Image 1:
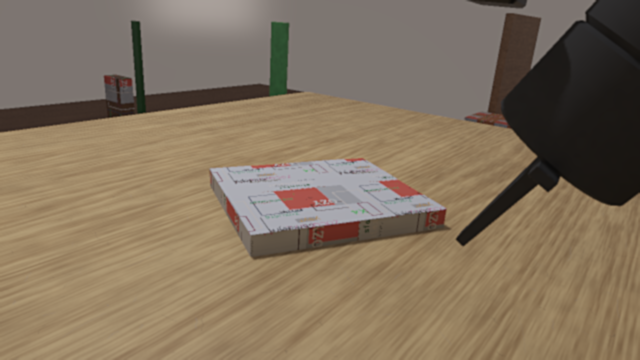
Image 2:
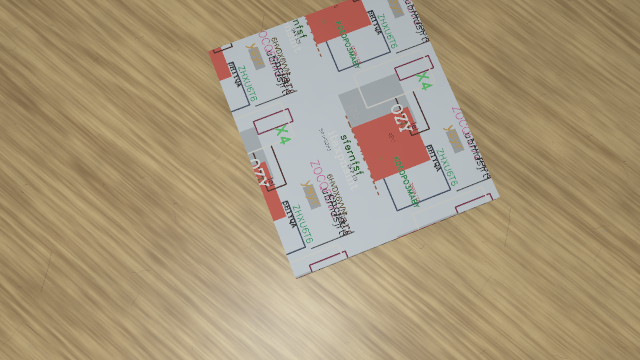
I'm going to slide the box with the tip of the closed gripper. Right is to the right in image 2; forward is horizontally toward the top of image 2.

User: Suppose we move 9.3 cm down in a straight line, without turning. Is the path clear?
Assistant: No.
